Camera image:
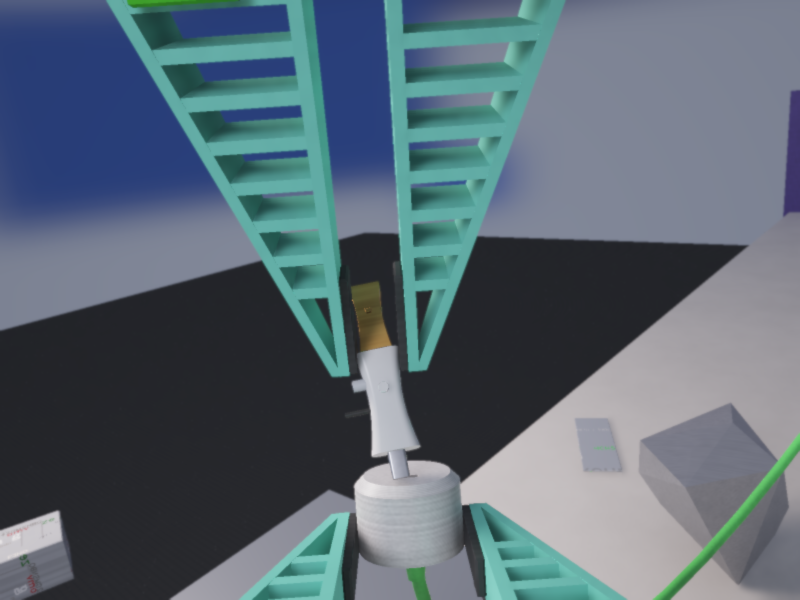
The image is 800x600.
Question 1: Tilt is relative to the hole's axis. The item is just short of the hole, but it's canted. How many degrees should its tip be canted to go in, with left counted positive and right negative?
+7°

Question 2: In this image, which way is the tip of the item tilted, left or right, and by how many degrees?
Right, 7 degrees

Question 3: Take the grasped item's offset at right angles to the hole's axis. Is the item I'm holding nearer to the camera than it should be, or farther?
It's nearer than it should be.

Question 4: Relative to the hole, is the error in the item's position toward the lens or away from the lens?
Toward the lens

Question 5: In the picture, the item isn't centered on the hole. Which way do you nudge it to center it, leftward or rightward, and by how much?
Rightward, 1.7 mm

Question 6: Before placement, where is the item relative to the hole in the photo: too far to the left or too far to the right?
It's too far to the left.

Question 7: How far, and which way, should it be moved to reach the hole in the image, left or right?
1.7 mm right

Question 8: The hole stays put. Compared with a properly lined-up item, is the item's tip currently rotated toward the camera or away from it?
The tip is rotated 23° toward the camera.
